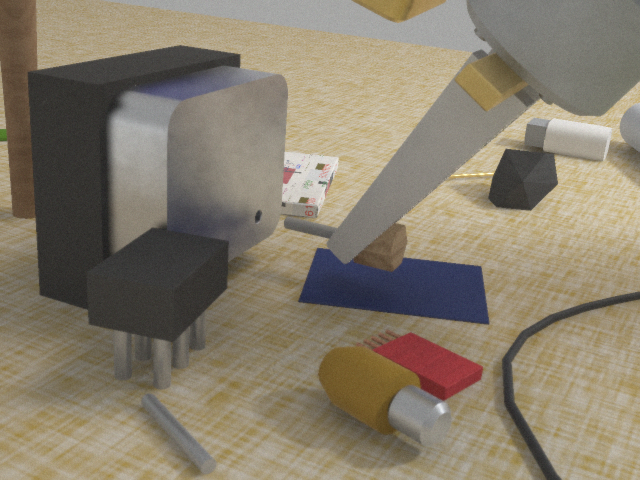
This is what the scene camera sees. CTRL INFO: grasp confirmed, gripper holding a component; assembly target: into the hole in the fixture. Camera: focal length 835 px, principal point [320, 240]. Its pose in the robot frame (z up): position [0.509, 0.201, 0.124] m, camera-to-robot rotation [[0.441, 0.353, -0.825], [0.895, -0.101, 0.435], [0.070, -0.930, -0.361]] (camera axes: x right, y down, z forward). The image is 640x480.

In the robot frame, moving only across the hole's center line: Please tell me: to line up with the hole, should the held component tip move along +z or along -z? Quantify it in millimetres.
2.1 mm +z
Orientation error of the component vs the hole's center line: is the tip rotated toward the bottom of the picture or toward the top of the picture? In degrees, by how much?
0 degrees
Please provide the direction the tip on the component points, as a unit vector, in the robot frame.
[-0.78, -0.62, 0.00]
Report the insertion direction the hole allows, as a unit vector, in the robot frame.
[-0.78, -0.62, 0.00]
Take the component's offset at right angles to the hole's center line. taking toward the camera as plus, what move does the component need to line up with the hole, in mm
+6.5 mm
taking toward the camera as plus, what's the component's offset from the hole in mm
-6.5 mm
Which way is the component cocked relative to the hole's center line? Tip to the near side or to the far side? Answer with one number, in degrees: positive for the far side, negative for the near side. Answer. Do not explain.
0
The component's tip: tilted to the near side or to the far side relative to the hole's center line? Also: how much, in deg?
0 degrees
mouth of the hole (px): [258, 216]
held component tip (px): [286, 222]
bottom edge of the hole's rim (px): [256, 223]
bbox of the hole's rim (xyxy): [255, 210, 261, 223]
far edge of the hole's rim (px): [261, 217]
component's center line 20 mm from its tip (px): [335, 233]
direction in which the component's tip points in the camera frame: [-0.90, -0.21, 0.38]
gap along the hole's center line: 8.3 mm
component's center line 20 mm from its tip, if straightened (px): [335, 233]
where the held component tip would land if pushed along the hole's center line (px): [266, 217]
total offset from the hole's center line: 6.5 mm
